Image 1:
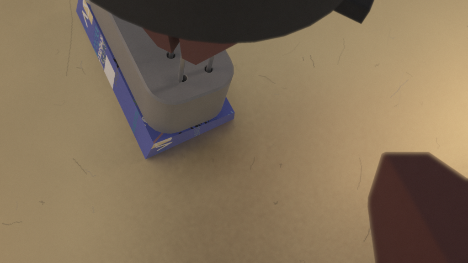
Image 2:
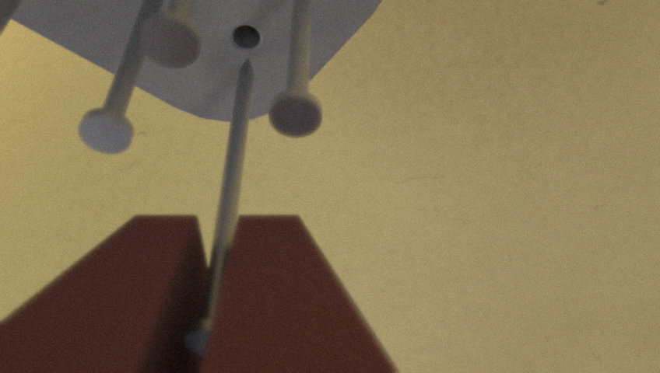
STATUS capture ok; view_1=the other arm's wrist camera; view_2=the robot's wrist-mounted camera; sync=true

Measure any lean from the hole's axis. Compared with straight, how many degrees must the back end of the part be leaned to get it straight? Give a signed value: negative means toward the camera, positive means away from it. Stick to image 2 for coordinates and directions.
-2°
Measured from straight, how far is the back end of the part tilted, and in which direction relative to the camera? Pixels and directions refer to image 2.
2°, away from the camera
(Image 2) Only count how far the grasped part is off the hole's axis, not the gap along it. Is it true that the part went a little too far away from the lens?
Yes
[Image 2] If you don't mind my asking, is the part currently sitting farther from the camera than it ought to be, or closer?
farther
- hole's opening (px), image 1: (183, 77)
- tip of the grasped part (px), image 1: (179, 82)
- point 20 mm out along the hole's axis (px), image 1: (187, 50)
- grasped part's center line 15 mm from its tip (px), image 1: (182, 64)
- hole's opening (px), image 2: (246, 38)
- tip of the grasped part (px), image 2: (248, 58)
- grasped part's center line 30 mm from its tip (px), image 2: (222, 247)
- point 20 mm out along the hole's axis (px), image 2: (229, 147)
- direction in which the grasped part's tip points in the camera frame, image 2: [0.00, -0.74, 0.67]
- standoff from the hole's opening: 0.2 mm
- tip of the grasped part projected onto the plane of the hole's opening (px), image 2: (248, 58)
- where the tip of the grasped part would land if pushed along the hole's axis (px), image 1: (179, 83)
